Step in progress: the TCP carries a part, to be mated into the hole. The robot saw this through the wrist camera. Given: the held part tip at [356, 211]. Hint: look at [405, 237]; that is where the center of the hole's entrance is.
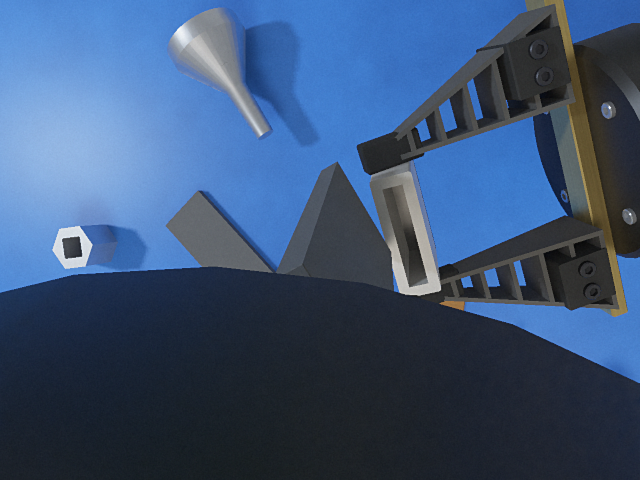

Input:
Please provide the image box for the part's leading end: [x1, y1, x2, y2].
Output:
[321, 161, 391, 260]
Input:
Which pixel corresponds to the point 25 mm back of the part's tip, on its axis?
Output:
[353, 237]
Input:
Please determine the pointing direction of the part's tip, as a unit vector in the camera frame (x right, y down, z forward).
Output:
[0.09, -0.31, 0.95]
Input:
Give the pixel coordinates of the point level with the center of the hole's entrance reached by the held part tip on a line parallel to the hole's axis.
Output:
[358, 208]
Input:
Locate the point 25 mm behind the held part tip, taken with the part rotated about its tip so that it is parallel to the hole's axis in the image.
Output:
[348, 238]
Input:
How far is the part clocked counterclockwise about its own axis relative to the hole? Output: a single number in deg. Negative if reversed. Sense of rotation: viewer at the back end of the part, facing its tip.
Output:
14
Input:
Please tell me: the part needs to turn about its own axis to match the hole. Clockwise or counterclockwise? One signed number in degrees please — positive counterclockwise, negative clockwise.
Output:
-14
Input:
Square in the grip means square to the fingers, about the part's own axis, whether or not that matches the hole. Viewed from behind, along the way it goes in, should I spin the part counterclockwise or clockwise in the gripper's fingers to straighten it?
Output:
clockwise
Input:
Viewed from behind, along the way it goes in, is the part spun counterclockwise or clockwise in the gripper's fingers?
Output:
counterclockwise
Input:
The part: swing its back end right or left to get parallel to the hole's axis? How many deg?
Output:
left, 3°
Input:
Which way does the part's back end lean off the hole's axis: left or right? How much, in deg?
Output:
right, 3°
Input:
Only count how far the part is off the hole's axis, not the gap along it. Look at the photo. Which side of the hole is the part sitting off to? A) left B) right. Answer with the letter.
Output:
A
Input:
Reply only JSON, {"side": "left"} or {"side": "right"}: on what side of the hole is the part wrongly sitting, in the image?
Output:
{"side": "left"}
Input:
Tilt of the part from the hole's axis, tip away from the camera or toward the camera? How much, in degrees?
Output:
away, 1°
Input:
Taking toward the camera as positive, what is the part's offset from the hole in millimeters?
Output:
7.0 mm
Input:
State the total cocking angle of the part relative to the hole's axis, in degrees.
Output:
3°
